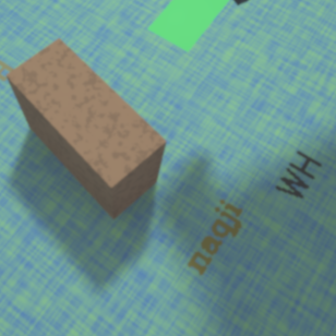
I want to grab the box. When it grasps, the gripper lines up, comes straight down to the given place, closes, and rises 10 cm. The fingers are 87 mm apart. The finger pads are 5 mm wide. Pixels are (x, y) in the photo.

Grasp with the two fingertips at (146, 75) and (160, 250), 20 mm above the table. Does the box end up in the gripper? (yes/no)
no
